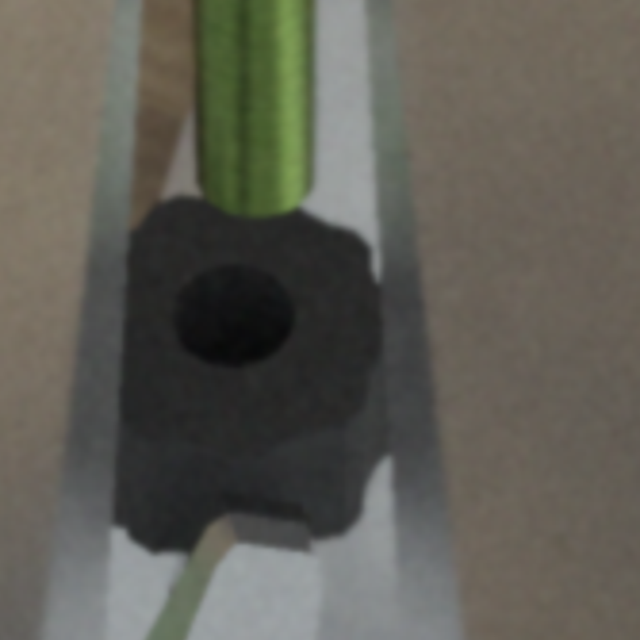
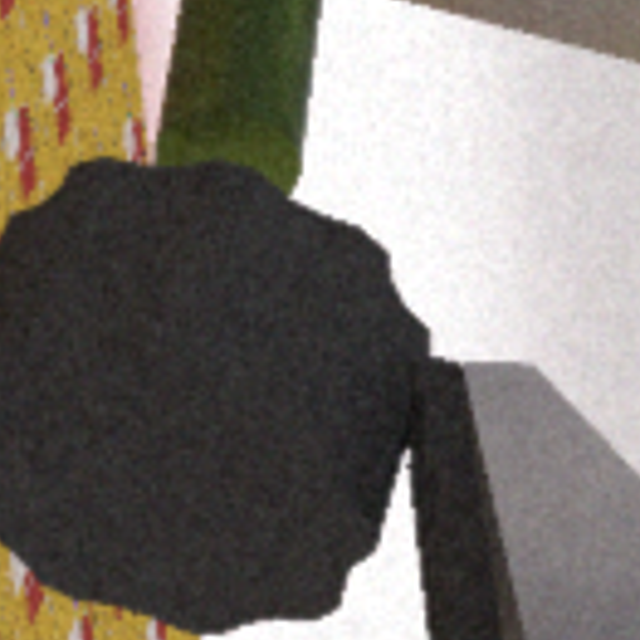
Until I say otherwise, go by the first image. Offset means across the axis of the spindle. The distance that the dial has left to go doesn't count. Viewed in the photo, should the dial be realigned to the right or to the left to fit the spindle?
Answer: Right

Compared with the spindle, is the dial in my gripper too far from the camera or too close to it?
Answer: It's too close to the camera.

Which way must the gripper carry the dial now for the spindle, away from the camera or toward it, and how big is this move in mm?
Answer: Away from the camera, 0.8 mm.

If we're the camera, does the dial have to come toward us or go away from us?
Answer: away from us

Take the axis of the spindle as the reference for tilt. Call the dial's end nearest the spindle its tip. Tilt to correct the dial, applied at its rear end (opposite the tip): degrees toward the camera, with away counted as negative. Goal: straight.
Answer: 9.1°

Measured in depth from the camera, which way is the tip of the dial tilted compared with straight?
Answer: Toward the camera
